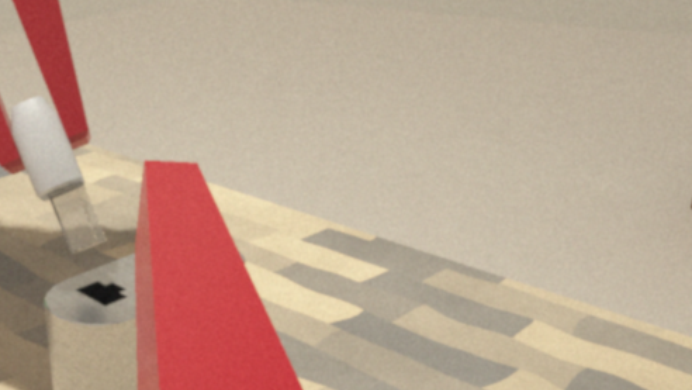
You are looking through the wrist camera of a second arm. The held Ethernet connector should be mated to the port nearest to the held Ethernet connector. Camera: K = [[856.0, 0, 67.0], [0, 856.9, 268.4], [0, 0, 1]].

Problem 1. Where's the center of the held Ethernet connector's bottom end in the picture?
(85, 248)
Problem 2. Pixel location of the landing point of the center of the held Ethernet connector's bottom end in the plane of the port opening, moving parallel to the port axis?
(88, 286)
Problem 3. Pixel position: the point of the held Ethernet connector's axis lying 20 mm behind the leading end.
(54, 171)
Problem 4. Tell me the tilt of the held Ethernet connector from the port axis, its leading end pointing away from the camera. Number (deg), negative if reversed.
-26
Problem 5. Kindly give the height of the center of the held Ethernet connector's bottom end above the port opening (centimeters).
1.02
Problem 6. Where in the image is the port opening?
(101, 293)
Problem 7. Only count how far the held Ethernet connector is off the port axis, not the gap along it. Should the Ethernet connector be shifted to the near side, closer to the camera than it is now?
Yes
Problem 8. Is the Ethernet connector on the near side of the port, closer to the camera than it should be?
No
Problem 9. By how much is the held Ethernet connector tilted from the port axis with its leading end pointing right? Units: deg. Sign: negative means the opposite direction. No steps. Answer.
18
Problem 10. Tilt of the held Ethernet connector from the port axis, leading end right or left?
right
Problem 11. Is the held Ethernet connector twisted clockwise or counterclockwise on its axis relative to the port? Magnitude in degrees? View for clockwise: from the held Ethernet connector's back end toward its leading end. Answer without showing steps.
34° clockwise
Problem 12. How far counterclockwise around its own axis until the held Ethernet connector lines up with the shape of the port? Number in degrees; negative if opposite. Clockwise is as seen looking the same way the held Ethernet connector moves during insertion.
34
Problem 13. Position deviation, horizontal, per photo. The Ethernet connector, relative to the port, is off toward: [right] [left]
Left
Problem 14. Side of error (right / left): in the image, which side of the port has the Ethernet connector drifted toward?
Left
